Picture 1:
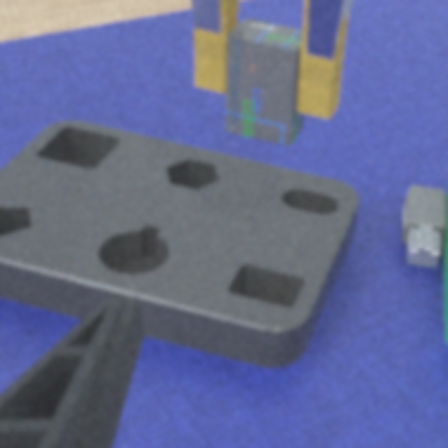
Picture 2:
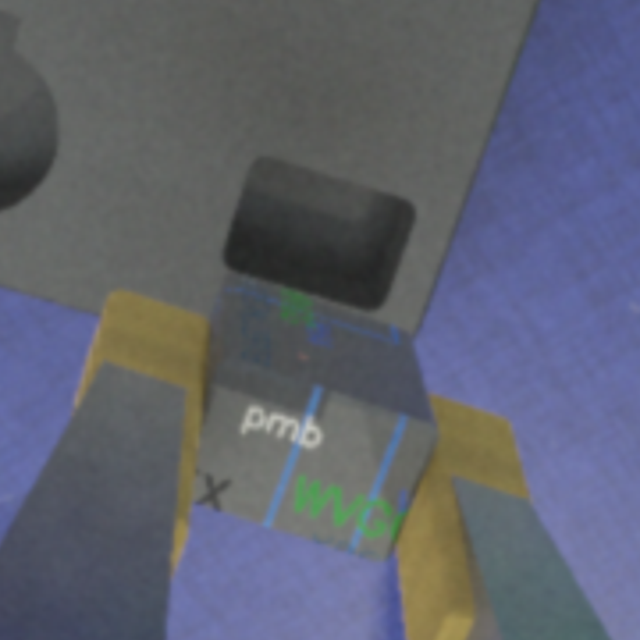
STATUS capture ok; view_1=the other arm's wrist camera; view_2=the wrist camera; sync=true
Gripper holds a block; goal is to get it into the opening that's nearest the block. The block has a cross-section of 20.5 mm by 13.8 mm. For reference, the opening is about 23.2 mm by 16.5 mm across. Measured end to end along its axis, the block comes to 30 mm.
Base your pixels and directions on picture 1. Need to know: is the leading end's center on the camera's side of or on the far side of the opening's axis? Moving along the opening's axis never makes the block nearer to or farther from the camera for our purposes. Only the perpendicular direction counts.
Far side
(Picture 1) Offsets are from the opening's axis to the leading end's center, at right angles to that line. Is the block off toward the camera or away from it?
away
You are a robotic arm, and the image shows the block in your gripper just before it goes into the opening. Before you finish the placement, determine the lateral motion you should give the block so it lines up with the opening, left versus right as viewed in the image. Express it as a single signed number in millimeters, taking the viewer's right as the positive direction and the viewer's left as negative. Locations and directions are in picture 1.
+3.4 mm
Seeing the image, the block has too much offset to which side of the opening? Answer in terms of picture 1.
The left
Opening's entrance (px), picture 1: (266, 285)
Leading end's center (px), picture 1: (264, 130)
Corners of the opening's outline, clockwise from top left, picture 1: (242, 263), (306, 279), (292, 309), (225, 292)
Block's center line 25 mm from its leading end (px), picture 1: (269, 49)
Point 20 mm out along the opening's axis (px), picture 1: (269, 238)
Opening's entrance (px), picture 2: (318, 235)
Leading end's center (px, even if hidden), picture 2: (298, 361)
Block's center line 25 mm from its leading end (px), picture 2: (304, 445)
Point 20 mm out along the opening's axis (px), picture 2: (322, 280)
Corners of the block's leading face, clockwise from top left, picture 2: (230, 275), (407, 335), (365, 444), (190, 386)
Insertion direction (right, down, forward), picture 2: [-0.01, -0.34, 0.94]
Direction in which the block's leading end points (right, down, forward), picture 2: [-0.02, -0.30, 0.95]
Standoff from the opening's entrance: 0.0574 m
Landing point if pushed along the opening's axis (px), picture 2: (293, 212)
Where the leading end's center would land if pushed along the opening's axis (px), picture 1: (256, 278)
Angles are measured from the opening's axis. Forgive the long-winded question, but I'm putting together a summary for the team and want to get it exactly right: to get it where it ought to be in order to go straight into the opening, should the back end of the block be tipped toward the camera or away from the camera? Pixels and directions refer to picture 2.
Away
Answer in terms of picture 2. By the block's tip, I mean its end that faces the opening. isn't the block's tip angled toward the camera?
no
